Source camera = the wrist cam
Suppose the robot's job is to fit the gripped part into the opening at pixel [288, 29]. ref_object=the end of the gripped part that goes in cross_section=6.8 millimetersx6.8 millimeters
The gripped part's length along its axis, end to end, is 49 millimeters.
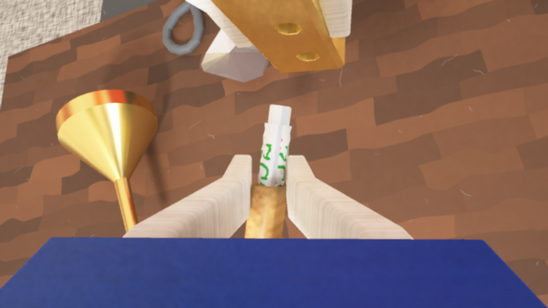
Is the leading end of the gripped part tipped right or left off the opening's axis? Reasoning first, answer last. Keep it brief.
Leading end at [280, 106]
30 mm back along its center line: [269, 193]
If it were straight, that would be at [276, 194]
The difference has a component of 6.9 px left
At about 2.97 px/mm, that's 6.9 / 2.97 = 2.3 mm
Its back end leans asin(2.3 / 30) = 4° that way, so its leading end points right
So: Right
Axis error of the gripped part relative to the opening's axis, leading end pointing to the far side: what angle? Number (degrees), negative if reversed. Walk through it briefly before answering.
If it were straight, the gripped part would be seen about 75° from end-on
It's seen about 87° from end-on
Its back end leans 87 - 75 = 12° to the far side, so its leading end points to the near side
So: -12
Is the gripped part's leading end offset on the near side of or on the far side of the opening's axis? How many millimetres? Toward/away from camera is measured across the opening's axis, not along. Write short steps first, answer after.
Leading end at [280, 106], opening at [288, 29]
Gap along the axis ≈ 18.3 mm
Pushed straight in, it lands at [283, 55]
Its miss has a component of 26.0 px to the far side
Scale that way ≈ 1.31 px/mm
Offset = 26.0 / 1.31 = 19.8 mm
So: Far side, 19.8 mm
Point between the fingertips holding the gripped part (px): [269, 174]
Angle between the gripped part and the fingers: 74°
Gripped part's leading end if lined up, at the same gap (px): [285, 88]
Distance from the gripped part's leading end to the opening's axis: 19.8 mm
